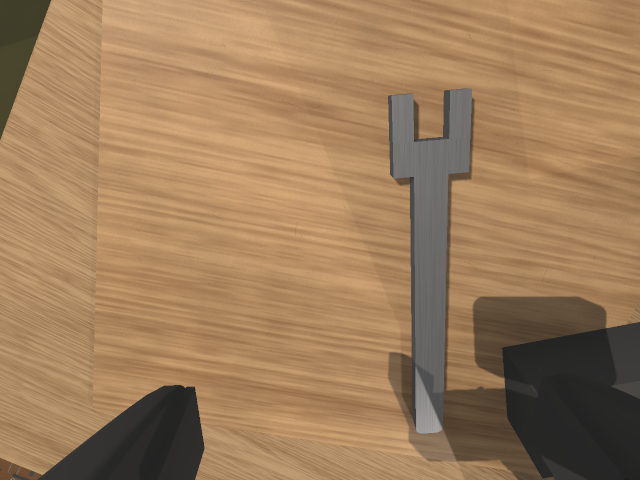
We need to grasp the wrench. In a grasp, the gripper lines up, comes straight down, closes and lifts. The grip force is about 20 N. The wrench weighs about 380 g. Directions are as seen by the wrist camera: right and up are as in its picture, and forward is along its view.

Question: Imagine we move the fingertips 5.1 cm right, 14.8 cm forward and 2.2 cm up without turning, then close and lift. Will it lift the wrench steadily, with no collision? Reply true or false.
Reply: true

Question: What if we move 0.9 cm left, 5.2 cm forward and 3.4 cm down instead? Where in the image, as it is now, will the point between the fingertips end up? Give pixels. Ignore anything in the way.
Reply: [324, 445]

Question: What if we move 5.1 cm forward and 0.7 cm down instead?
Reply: [350, 369]

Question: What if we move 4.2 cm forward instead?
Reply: [353, 359]
